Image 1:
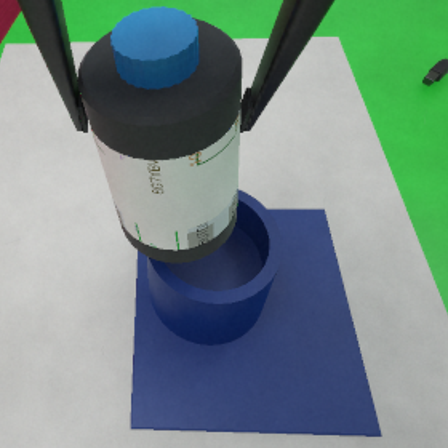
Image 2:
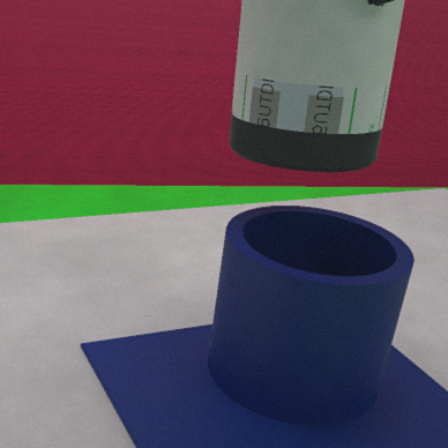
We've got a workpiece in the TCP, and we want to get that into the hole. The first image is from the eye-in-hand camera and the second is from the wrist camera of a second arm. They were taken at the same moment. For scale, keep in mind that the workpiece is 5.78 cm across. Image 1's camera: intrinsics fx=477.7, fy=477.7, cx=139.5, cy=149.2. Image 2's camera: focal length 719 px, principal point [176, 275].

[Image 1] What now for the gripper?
Tilt the workpiece's top 5° to the right, pivoting on its lower end. Move the workpiece 19.2 mm to the right and 3.9 mm away from the viewer. Then guide it straight in.
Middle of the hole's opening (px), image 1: [212, 238]
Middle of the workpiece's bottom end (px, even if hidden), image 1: [177, 211]
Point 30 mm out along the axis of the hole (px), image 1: [217, 207]
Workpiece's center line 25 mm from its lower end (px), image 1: [173, 182]
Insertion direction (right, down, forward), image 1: [0.05, 0.64, 0.76]
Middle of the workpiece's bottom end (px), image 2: [301, 154]
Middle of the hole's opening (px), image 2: [318, 240]
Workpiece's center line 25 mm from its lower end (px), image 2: [309, 90]
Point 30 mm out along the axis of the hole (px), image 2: [333, 168]
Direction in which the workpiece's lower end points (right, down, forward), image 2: [-0.06, 0.92, 0.38]
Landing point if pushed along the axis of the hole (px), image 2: [289, 221]
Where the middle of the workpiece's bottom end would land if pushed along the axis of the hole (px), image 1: [177, 240]
